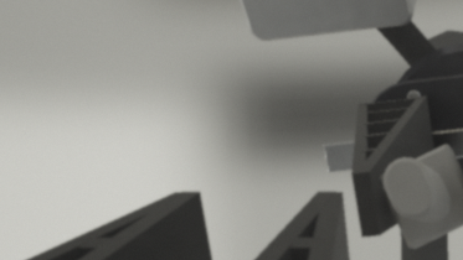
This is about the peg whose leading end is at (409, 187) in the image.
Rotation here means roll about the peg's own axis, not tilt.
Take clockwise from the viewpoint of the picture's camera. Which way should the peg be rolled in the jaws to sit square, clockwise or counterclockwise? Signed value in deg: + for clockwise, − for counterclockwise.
19
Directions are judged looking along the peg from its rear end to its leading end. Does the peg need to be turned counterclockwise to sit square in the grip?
yes
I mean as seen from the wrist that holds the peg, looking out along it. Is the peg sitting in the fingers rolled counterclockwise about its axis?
no
